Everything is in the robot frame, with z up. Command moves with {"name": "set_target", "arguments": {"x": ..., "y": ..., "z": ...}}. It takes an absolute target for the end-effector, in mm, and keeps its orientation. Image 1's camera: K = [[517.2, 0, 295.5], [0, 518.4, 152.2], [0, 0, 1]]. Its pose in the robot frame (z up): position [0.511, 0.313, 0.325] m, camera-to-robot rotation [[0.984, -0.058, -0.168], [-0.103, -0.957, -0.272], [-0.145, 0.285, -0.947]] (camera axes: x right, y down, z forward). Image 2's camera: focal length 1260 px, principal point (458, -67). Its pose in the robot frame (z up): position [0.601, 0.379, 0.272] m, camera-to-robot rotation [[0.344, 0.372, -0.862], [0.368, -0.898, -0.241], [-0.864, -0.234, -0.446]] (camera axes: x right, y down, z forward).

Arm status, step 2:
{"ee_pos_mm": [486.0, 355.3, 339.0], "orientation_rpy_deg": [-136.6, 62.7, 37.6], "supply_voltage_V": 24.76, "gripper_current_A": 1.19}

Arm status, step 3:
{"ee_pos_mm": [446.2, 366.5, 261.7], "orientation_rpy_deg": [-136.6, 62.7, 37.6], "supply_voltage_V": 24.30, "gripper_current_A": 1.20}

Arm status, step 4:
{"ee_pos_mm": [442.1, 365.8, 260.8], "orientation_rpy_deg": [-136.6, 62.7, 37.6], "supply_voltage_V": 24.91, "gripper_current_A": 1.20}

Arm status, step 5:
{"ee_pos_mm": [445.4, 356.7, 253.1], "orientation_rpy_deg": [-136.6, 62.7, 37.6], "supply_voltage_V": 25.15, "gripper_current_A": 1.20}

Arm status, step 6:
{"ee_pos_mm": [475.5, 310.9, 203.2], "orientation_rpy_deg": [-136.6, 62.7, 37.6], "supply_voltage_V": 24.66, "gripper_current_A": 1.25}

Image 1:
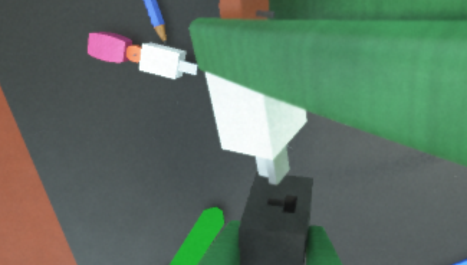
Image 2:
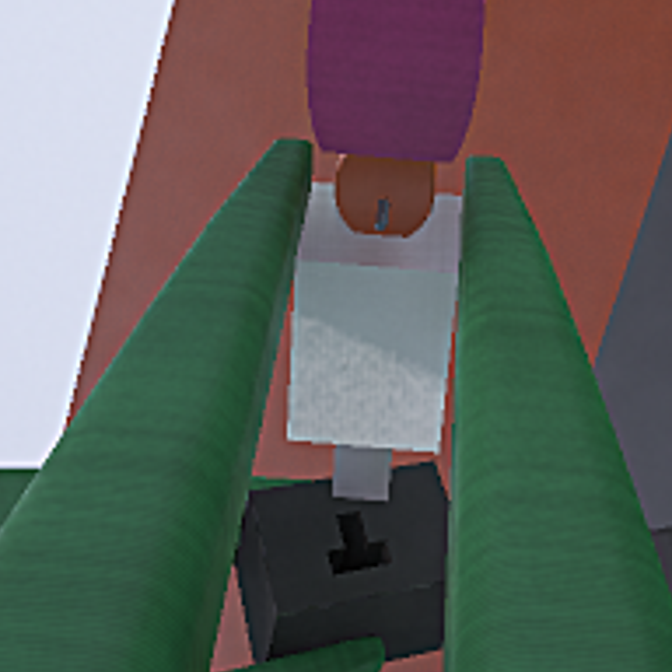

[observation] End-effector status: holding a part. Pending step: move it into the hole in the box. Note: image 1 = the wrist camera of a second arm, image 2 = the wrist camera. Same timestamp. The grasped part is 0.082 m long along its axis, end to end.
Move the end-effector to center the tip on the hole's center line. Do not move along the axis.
{"name": "set_target", "arguments": {"x": 478.5, "y": 310.3, "z": 203.2}}
